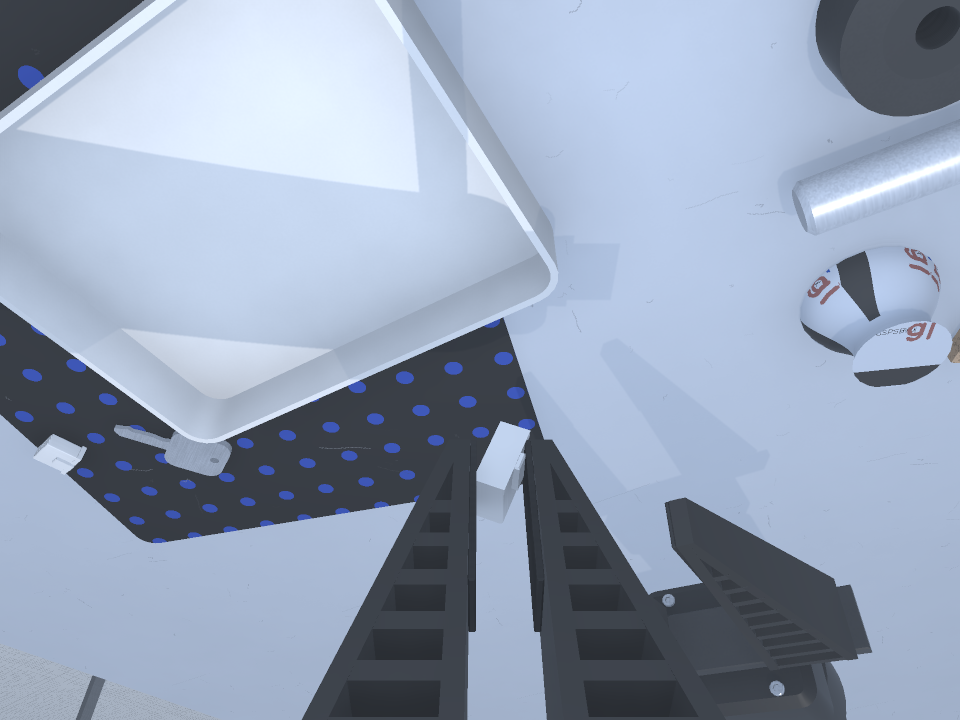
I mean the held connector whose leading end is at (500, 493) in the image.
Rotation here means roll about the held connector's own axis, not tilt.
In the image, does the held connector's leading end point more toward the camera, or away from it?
Away

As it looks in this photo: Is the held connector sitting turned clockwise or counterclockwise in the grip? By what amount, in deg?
Clockwise, 22 degrees
